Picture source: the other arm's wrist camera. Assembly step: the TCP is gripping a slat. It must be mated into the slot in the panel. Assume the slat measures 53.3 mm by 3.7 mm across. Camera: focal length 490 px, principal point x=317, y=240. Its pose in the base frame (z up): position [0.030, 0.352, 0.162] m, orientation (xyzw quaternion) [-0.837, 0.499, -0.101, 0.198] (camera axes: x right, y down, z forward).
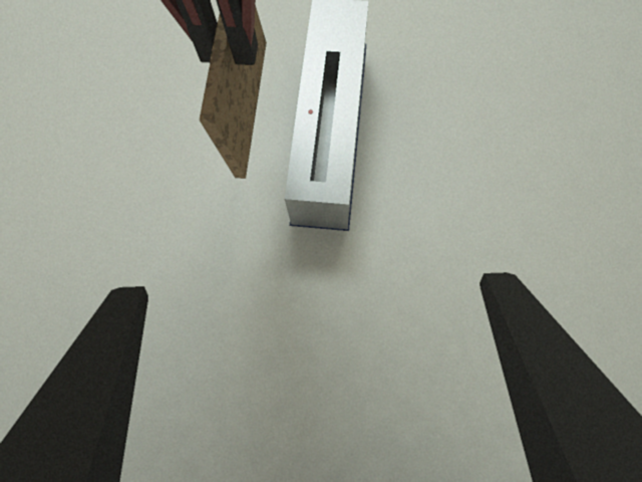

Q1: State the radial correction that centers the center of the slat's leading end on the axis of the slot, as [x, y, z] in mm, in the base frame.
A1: [15.9, -20.1, 0.8]
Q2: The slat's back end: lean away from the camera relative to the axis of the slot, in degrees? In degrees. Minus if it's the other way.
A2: -1
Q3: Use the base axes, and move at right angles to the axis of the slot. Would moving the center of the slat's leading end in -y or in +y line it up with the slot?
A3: -y
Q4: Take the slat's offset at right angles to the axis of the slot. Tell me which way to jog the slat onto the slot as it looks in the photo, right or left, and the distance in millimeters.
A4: Right, 25.7 millimeters
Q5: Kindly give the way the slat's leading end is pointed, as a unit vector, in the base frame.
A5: [0.16, 0.00, -0.99]
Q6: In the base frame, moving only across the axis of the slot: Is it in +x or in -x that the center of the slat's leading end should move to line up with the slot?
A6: +x
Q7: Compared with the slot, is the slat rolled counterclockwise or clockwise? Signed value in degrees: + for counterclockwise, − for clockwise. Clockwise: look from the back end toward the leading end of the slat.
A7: +1
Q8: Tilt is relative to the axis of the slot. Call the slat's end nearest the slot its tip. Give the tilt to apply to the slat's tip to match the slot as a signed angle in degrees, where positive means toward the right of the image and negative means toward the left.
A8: -4°
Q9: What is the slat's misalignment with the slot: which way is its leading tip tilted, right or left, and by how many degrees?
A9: Right, 4 degrees
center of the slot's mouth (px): x=326, y=113
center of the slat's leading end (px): x=251, y=107
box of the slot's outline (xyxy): [309, 50, 340, 182]
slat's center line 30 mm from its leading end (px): x=227, y=49
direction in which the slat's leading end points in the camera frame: [0.10, 0.30, 0.95]
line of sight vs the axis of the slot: 33 degrees
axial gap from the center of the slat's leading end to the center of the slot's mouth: 11.0 mm
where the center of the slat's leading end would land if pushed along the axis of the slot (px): x=256, y=125
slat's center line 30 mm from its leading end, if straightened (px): x=234, y=46
